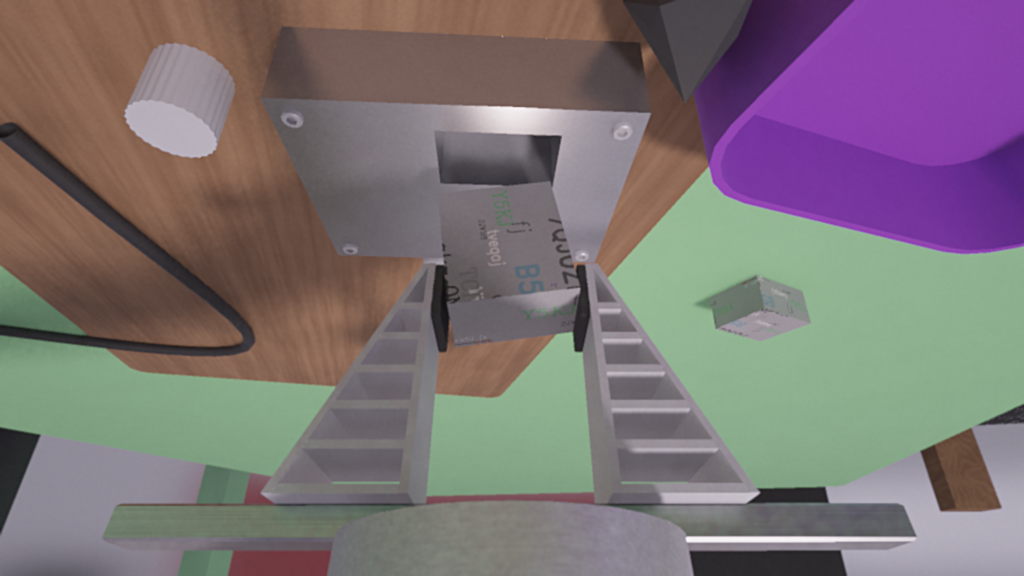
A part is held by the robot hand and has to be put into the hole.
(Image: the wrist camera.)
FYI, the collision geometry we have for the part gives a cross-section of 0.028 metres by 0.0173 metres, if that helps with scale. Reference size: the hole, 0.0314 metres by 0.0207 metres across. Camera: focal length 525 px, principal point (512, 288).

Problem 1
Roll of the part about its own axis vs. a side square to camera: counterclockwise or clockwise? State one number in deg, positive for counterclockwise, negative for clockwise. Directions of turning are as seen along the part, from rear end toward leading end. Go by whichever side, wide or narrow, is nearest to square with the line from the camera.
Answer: -5
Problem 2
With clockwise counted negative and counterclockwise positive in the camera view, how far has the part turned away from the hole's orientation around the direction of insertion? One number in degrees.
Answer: +3°
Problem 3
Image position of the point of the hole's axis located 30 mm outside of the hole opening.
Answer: (495, 260)
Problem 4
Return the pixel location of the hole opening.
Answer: (497, 161)
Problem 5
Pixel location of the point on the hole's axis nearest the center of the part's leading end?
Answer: (496, 200)
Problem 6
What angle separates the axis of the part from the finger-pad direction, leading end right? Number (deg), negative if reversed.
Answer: -8
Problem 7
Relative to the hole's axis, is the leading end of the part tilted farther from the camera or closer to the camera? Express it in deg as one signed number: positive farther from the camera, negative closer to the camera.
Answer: 11
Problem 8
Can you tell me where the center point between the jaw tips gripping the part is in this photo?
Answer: (510, 284)
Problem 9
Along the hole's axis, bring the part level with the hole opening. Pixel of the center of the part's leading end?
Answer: (496, 173)
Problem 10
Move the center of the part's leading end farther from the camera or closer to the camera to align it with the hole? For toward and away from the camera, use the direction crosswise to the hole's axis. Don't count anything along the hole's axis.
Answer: closer
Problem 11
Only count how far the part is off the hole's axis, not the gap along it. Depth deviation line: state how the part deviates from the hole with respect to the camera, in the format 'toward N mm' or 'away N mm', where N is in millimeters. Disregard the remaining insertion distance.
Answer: away 5.2 mm
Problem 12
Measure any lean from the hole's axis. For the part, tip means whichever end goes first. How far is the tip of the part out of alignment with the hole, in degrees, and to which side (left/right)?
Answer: 8 degrees, left
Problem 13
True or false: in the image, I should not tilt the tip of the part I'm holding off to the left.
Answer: True
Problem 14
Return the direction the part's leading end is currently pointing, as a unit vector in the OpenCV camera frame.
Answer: [-0.14, -0.78, 0.60]
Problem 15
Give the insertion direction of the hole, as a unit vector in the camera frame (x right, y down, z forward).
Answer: [0.01, -0.89, 0.45]
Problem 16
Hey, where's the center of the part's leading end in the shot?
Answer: (495, 212)
